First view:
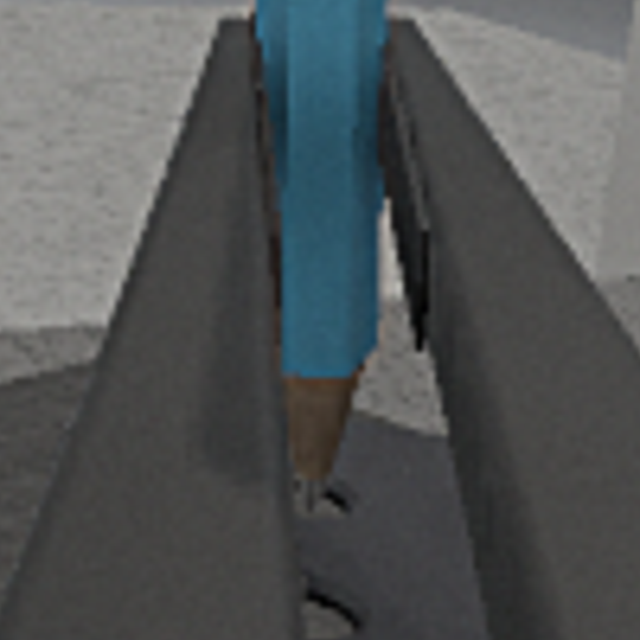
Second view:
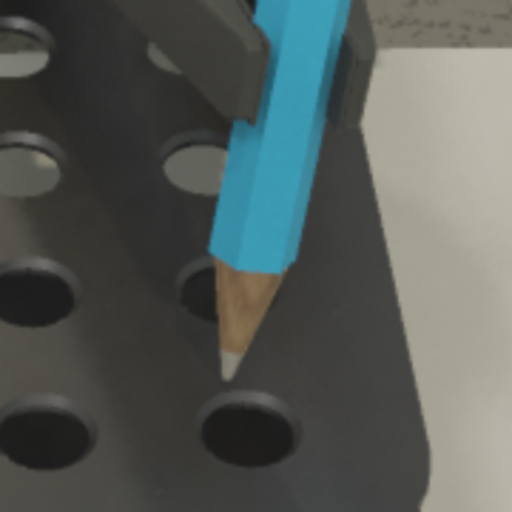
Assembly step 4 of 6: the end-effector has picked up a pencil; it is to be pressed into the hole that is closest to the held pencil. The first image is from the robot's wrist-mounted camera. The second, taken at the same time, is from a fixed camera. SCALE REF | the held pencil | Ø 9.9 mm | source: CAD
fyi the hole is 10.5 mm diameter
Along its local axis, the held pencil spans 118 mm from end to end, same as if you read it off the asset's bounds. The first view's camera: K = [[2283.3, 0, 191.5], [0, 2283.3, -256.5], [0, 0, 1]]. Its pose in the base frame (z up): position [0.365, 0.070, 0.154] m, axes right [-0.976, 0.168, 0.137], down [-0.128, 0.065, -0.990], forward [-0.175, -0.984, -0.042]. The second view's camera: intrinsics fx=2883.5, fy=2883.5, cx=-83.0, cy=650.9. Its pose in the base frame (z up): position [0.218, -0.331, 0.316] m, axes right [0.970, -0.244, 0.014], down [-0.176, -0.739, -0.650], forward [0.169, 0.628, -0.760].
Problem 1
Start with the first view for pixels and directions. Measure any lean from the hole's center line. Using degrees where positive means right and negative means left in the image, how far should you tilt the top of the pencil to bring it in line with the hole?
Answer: 6°
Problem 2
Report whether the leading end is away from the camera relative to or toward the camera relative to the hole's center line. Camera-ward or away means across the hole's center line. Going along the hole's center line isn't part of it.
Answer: toward
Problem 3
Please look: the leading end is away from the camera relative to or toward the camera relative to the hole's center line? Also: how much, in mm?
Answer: toward, 6.9 mm
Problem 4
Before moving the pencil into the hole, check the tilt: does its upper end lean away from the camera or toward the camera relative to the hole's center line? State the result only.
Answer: toward
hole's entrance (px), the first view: [288, 489]
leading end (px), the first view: [312, 508]
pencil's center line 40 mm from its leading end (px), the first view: [321, 68]
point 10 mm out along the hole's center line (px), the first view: [304, 374]
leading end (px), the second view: [226, 378]
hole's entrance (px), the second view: [248, 428]
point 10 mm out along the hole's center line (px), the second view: [257, 364]
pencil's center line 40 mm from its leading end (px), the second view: [294, 48]
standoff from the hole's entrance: 1.2 mm
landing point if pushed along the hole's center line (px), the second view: [225, 385]
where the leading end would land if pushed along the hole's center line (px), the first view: [310, 523]
